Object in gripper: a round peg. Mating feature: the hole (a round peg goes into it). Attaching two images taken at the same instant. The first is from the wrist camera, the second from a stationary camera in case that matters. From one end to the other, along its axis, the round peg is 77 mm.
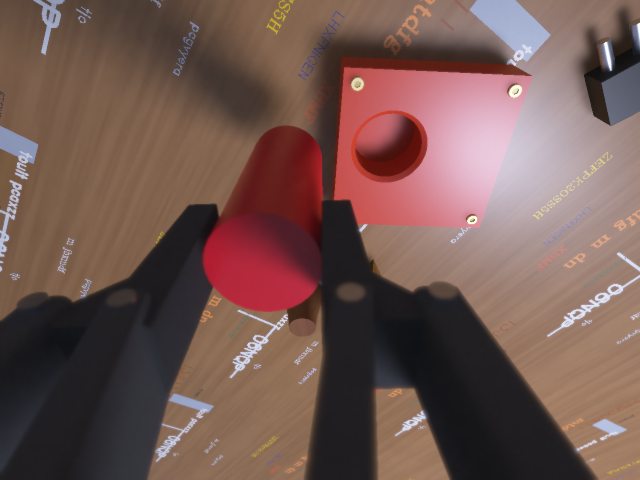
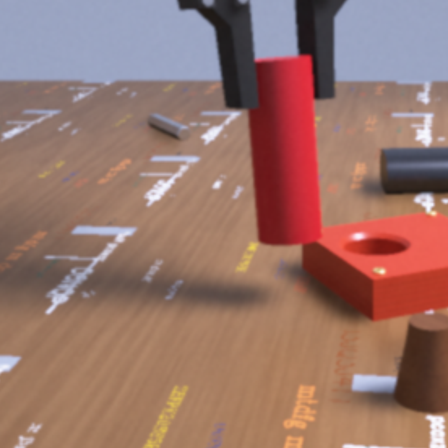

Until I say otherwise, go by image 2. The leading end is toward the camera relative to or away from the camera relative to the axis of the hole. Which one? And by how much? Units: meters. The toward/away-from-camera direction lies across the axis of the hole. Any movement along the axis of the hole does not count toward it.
toward, 0.0213 m
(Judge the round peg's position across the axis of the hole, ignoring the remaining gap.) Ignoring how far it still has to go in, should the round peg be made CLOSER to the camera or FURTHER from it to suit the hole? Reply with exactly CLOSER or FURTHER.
FURTHER
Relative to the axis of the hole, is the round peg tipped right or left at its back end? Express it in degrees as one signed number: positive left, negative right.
4
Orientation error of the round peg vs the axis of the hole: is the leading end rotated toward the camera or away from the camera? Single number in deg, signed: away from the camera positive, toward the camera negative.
-5
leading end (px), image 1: x=287, y=160
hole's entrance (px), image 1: x=389, y=148
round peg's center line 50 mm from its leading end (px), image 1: x=275, y=214
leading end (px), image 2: x=290, y=237
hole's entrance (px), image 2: x=374, y=243
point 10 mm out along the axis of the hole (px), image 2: x=375, y=222
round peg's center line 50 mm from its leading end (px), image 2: x=281, y=123
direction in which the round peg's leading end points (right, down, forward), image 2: [0.08, 0.97, 0.22]
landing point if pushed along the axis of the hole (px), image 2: x=290, y=259
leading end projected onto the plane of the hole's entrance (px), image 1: x=289, y=150
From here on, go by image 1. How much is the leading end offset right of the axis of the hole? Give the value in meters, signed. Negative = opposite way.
-0.0428
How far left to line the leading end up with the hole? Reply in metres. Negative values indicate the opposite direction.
-0.0428
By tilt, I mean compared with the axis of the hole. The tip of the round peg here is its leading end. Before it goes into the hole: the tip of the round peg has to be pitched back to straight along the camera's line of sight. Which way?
Toward the lens
